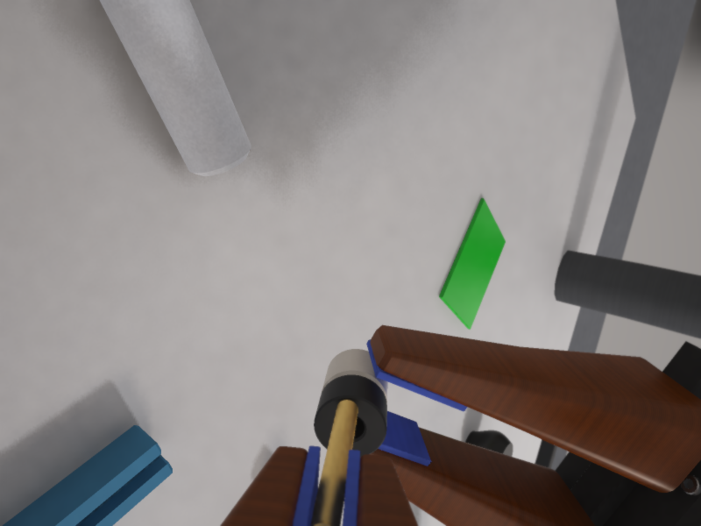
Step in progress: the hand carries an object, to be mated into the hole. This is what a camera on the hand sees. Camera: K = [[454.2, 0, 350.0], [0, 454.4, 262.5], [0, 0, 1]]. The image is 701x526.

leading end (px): (347, 408)
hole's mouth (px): (349, 428)
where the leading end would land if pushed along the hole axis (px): (348, 406)
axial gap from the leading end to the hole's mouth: 1 mm
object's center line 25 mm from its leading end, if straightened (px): (333, 498)
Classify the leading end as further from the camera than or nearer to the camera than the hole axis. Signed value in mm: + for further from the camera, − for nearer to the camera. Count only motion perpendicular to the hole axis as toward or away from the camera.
-6
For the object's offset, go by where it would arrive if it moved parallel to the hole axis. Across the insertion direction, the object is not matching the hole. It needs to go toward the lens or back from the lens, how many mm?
Back from the lens, 6 mm.
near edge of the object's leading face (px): (348, 399)
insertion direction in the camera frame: [0.09, -0.29, 0.95]
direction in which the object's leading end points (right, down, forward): [0.11, -0.28, 0.95]
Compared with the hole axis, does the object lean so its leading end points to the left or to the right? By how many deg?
right, 1°
